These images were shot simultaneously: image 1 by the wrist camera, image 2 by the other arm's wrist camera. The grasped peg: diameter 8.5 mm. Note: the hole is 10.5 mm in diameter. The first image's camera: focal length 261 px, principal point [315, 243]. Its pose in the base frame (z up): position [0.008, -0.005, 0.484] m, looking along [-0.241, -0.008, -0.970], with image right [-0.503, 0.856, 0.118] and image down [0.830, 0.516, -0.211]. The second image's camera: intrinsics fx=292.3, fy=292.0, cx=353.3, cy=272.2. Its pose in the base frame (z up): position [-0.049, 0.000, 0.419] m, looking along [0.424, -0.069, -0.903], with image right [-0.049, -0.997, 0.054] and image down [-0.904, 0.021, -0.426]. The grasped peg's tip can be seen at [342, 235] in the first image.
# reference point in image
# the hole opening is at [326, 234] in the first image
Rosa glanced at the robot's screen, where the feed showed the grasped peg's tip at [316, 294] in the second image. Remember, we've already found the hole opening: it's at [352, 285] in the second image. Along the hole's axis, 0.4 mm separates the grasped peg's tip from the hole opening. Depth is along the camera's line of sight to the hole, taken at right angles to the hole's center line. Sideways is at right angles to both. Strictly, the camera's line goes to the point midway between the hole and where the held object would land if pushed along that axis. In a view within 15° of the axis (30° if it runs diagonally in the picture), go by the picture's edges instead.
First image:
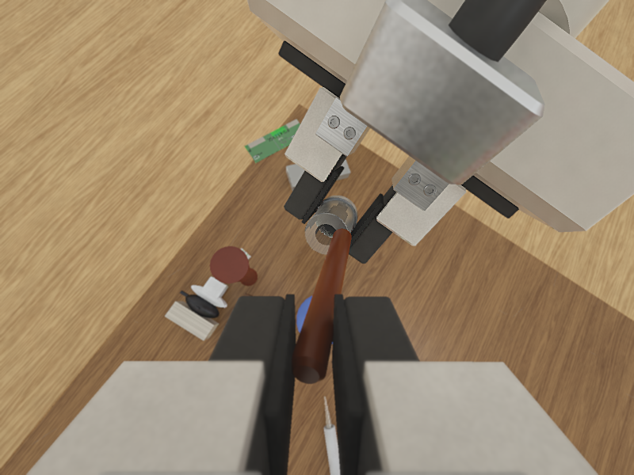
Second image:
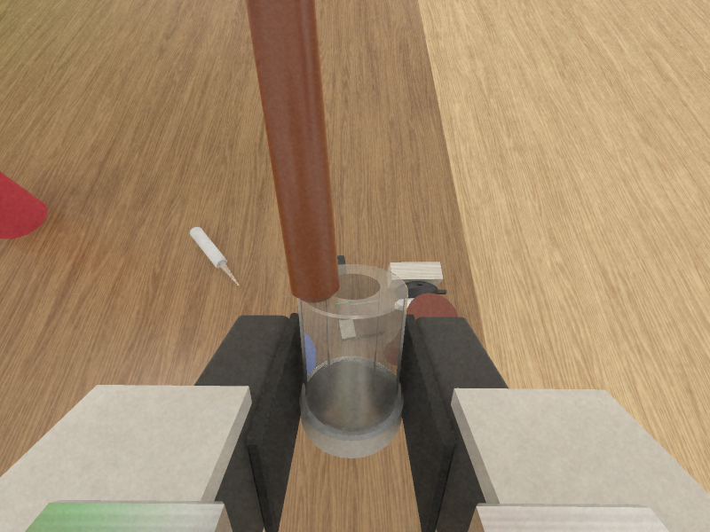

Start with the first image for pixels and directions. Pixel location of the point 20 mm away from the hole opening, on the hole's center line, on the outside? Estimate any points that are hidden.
[316, 251]
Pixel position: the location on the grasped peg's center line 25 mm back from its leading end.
[335, 263]
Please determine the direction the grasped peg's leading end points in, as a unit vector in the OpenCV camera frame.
[0.20, -0.44, 0.87]
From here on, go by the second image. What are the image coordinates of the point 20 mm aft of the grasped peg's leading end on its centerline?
[302, 176]
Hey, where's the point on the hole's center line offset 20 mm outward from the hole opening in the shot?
[353, 176]
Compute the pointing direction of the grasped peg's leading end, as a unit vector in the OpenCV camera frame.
[0.06, 0.92, 0.38]
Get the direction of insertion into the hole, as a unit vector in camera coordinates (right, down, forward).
[-0.01, 0.90, 0.43]
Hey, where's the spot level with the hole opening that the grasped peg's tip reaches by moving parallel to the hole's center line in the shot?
[316, 297]
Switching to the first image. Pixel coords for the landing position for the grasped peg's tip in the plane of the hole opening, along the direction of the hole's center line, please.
[342, 235]
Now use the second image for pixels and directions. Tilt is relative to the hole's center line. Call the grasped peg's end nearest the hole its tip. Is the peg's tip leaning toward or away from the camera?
It's leaning toward the camera.
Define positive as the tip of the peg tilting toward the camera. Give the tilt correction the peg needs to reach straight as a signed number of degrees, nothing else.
-4
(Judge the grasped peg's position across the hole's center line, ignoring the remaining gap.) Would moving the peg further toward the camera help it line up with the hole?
No
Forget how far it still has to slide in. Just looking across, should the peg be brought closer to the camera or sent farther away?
farther away
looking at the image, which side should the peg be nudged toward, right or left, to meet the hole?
right
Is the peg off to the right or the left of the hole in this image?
The left
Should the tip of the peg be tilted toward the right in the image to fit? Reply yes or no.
no
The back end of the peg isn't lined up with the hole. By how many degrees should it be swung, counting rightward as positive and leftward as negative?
+4°
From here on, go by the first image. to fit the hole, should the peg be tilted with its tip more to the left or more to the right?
right
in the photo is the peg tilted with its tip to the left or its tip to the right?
left
